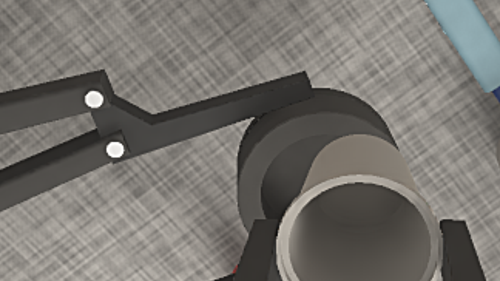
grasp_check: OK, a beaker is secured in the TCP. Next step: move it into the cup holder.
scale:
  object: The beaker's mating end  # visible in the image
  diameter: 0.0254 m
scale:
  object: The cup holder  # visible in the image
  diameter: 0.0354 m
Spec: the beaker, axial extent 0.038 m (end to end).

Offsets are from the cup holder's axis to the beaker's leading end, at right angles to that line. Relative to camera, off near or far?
Near
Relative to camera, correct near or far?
Far
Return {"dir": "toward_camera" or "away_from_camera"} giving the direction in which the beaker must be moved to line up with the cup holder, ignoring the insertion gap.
{"dir": "away_from_camera"}
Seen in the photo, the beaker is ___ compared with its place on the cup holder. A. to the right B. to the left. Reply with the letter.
A
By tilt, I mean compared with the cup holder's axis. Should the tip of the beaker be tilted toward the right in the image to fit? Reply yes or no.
no
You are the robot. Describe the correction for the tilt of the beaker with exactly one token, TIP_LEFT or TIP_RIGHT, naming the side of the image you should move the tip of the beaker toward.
TIP_LEFT
